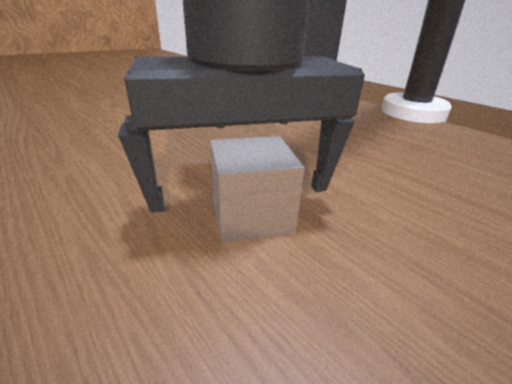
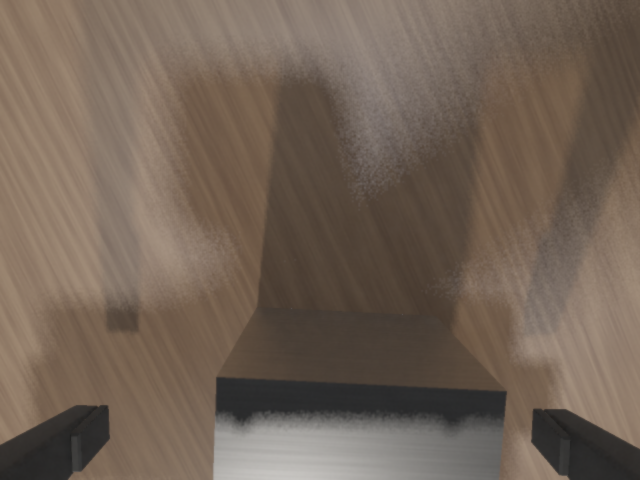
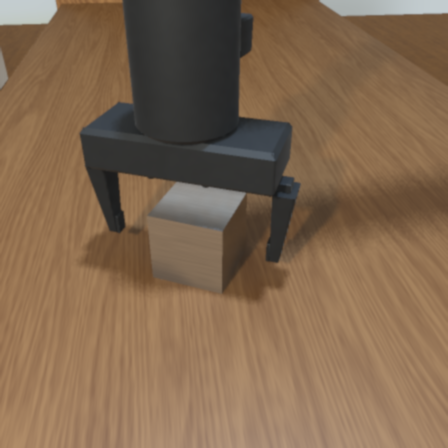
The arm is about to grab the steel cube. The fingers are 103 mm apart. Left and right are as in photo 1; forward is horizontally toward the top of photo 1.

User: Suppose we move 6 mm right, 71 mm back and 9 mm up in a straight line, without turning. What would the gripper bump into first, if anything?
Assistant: Nothing
